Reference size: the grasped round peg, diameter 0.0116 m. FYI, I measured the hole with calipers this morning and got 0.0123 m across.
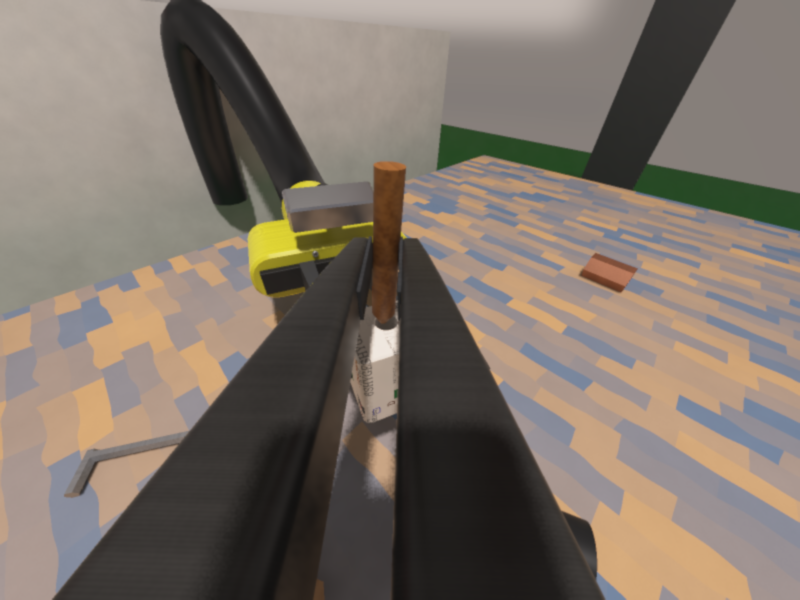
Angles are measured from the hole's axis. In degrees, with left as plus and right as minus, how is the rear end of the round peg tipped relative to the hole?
-3°

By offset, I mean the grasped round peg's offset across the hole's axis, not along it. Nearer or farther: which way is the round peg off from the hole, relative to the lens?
Nearer

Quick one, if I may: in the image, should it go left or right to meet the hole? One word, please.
right

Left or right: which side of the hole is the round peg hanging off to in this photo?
left

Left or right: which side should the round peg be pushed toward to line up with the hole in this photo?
right
